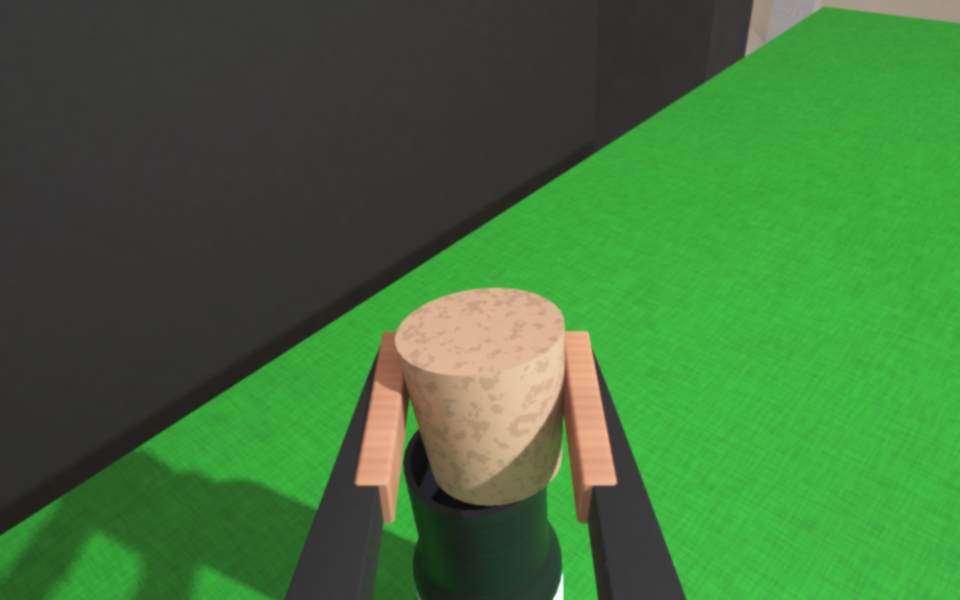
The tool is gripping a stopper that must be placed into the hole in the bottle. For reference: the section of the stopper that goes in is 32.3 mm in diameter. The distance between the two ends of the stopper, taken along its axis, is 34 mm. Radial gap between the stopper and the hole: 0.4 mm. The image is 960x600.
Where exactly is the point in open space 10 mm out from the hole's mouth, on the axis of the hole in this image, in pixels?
(471, 429)

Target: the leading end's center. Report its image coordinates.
(496, 457)

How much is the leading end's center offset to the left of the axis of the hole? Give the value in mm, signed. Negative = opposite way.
-5.2

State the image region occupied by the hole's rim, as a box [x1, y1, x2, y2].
[410, 408, 538, 510]

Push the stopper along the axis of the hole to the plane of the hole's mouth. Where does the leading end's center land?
(500, 502)

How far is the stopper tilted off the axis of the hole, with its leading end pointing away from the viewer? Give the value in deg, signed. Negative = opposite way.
-10

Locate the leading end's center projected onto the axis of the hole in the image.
(468, 411)

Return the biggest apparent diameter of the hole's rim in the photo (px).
129 px

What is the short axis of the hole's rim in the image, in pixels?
100 px

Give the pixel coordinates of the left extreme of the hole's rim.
(410, 463)

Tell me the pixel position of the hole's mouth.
(474, 455)

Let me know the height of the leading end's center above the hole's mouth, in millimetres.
16.6 mm

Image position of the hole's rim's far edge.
(469, 409)

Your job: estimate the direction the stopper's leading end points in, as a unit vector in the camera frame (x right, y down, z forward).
[0.11, 0.87, 0.48]

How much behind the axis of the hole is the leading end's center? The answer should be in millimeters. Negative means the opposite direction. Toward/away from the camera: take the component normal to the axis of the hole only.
-15.3

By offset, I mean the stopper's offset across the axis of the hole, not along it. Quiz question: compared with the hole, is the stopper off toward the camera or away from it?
Toward it

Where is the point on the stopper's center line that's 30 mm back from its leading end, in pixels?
(481, 344)
